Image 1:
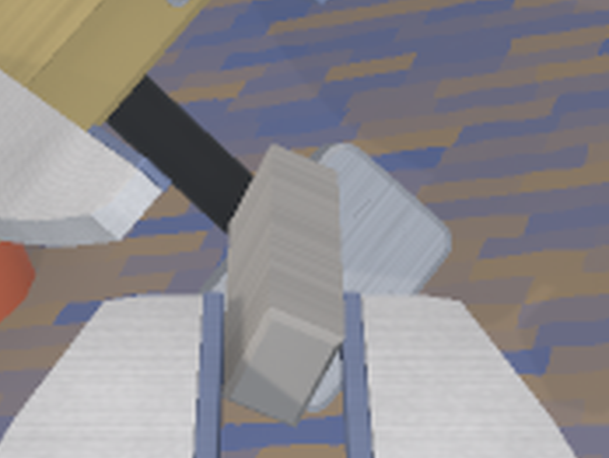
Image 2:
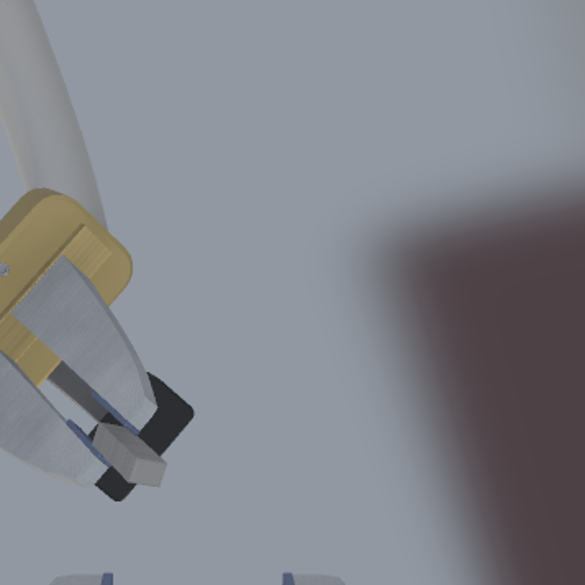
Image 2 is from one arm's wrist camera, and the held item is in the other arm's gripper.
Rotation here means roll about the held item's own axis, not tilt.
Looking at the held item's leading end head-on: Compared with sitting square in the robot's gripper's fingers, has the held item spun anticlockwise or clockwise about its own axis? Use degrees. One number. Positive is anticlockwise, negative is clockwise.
+25
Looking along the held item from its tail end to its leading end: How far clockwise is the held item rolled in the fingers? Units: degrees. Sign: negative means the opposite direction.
+25
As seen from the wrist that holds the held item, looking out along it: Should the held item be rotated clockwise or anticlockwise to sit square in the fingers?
Anticlockwise
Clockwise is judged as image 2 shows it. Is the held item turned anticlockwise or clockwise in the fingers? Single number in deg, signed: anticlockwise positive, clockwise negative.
+25
